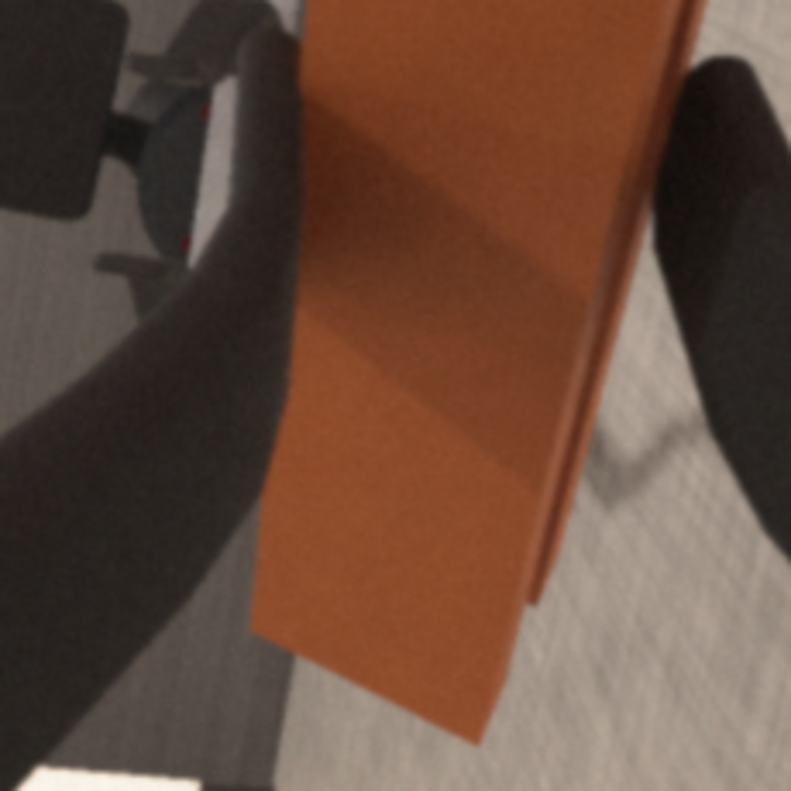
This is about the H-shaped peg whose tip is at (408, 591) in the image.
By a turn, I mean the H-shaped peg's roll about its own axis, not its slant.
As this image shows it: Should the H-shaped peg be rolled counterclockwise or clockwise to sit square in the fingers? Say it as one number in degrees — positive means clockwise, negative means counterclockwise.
-25
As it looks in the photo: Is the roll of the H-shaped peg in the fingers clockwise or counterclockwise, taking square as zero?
clockwise
